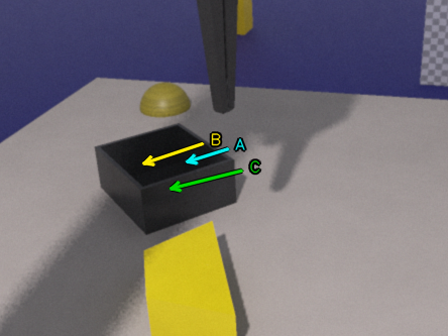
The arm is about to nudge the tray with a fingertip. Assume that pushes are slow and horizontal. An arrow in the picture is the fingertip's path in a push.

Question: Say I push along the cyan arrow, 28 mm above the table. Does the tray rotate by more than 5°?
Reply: No.
